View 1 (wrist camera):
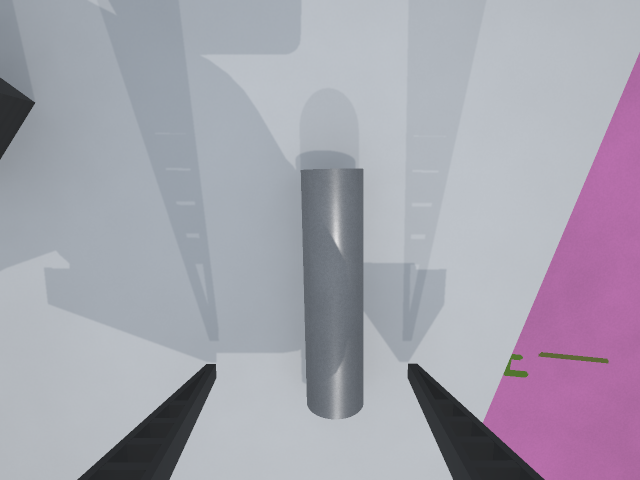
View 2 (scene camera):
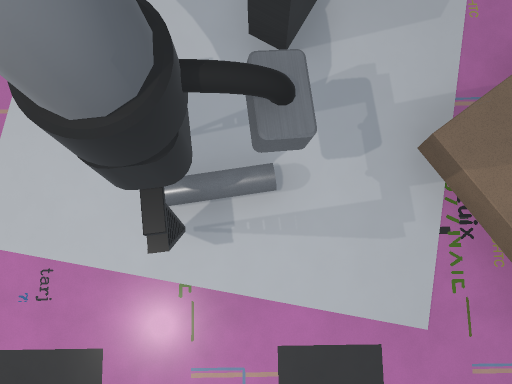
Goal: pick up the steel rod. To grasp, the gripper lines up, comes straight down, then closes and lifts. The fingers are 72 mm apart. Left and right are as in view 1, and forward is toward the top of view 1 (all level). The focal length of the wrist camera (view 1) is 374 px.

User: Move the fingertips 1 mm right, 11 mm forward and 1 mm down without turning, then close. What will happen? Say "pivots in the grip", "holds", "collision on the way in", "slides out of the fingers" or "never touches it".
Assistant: holds

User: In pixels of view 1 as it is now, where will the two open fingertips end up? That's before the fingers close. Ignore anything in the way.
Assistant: (217, 342) and (410, 342)

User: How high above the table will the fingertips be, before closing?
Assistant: 7 mm

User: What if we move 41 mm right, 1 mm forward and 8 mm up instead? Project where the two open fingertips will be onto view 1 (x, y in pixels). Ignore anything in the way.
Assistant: (326, 377) and (527, 376)

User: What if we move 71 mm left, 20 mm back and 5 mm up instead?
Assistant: (20, 429) and (218, 429)

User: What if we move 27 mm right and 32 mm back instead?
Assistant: (288, 446) and (472, 445)
